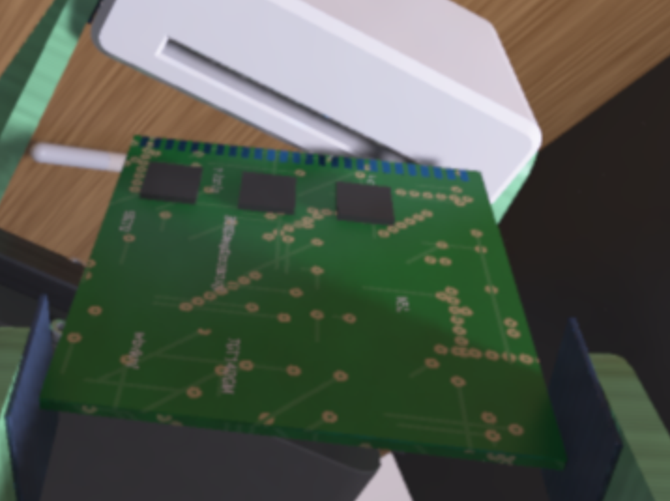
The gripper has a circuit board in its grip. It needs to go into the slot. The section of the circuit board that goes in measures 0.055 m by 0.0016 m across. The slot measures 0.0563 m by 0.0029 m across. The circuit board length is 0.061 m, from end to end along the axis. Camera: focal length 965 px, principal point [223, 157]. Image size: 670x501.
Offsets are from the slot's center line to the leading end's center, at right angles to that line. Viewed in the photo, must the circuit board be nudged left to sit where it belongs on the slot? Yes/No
No
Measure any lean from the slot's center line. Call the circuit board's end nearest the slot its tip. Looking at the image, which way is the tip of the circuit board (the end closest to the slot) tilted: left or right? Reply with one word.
right
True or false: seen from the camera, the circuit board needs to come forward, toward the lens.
True
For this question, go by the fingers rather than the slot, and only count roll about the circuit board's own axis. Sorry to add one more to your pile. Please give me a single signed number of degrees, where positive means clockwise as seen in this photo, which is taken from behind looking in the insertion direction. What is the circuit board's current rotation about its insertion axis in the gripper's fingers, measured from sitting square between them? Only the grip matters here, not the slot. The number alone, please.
2.7
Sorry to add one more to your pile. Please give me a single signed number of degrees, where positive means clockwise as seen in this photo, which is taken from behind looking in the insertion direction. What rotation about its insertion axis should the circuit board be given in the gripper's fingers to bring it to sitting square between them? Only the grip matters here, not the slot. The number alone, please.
-2.7
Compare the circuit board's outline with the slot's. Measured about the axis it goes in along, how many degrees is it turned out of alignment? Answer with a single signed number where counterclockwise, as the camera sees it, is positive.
+23.8 degrees
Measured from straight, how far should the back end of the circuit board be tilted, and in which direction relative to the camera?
3.2°, away from the camera
